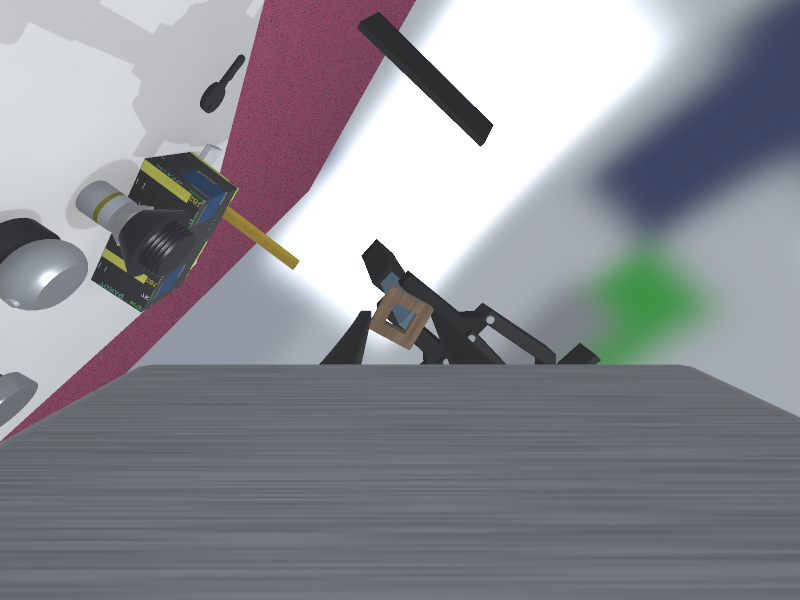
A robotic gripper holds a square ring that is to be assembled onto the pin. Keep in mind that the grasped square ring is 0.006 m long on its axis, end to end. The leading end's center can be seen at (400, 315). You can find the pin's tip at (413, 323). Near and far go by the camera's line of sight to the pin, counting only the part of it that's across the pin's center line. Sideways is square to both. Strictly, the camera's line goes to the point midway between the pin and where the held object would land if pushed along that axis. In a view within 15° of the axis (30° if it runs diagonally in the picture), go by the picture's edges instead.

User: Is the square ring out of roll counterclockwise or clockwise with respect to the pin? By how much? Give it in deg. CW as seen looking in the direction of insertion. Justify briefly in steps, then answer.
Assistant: Across its leading end, its midline runs from (379, 304) to (420, 326)
Matched to the pin, that would run from (382, 299) to (417, 330)
So it's rolled about 13° counterclockwise
Answer: counterclockwise, 13°
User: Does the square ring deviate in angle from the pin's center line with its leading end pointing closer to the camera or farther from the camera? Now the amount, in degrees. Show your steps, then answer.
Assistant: Leading end at (400, 315)
10 mm back along its center line: (400, 320)
If it were straight, that would be at (405, 325)
The difference has a component of 5.5 px closer to the camera
At about 2.03 px/mm, that's 5.5 / 2.03 = 2.7 mm
Its back end leans asin(2.7 / 10) = 16° that way, so its leading end points farther from the camera
Answer: farther, 16°
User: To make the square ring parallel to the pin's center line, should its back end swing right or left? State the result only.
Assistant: right
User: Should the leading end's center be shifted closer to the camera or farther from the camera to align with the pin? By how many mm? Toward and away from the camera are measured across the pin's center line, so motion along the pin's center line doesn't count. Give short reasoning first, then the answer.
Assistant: Leading end at (400, 315), pin at (413, 323)
Gap along the axis ≈ 3.9 mm
Pushed straight on, it lands at (398, 311)
Its miss has a component of 16.8 px closer to the camera
Scale that way ≈ 1.87 px/mm
Offset = 16.8 / 1.87 = 9.0 mm
Answer: farther, 9.0 mm
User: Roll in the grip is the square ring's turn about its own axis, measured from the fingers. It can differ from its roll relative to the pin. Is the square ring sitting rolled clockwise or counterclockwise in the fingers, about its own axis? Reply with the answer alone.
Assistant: clockwise
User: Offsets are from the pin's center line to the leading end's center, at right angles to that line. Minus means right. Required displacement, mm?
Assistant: -3.8 mm
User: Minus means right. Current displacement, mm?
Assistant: 3.8 mm
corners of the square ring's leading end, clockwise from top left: (391, 283), (432, 306), (409, 346), (368, 324)
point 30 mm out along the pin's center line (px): (430, 356)
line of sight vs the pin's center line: 30°
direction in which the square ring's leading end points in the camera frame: [0.00, -0.20, 0.98]
